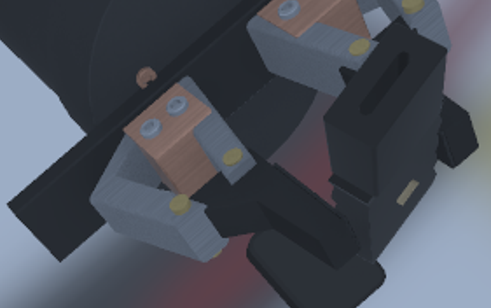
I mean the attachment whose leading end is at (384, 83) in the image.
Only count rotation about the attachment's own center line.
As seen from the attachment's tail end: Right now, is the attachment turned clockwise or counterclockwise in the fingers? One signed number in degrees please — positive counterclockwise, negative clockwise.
-12.9
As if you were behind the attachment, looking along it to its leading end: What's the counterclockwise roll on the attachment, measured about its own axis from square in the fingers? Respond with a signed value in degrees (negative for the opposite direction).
-12.9
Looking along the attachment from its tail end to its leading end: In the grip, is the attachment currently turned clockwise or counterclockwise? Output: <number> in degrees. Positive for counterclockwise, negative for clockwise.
-12.9
